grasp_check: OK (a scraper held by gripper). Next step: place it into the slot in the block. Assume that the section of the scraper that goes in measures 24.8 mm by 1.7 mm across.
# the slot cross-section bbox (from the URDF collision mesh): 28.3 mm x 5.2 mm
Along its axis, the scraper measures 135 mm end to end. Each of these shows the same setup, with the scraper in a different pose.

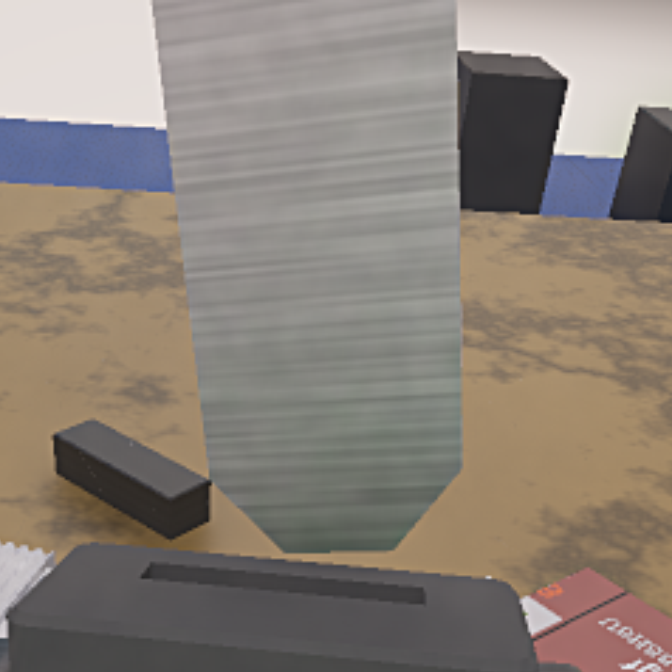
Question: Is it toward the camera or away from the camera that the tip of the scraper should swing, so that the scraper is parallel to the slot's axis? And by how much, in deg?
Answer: 0°
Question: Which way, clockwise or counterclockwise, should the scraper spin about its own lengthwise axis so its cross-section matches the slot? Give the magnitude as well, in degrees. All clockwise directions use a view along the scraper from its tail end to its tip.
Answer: counterclockwise, 5°
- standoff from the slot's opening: 3.1 mm

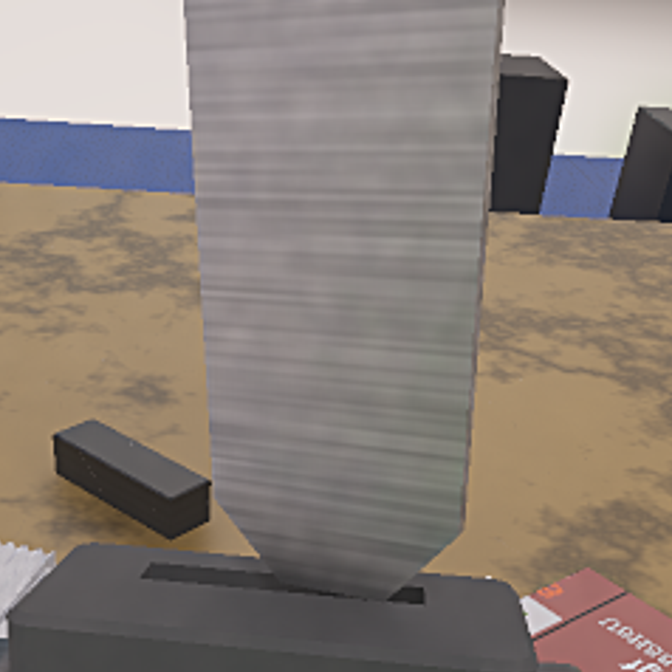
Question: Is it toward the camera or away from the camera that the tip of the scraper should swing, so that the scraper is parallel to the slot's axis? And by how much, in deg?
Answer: toward, 6°
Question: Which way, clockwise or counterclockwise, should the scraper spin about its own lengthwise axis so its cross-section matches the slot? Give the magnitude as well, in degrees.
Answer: counterclockwise, 20°
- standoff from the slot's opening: 0.6 mm

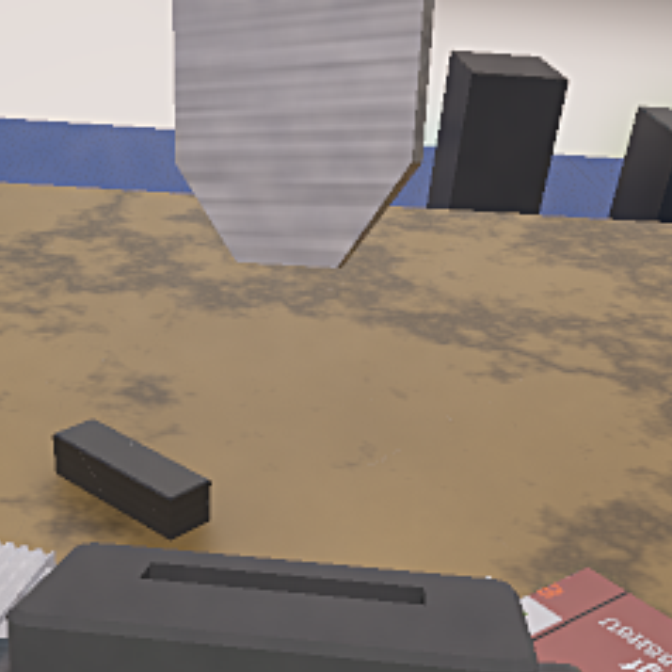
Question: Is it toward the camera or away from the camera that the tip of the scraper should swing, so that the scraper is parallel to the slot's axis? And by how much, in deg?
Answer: 0°
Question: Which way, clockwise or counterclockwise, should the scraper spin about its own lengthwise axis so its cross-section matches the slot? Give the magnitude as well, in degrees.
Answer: counterclockwise, 30°
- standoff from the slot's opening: 29.3 mm

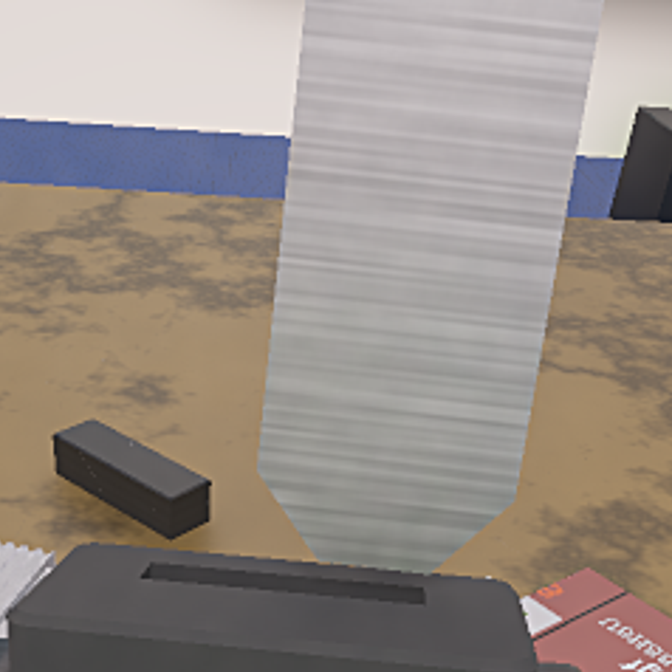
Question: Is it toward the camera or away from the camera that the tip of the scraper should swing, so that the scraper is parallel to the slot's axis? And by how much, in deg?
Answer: away, 9°
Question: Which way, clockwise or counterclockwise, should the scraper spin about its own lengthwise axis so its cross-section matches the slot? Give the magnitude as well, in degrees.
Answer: clockwise, 3°
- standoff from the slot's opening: 2.5 mm
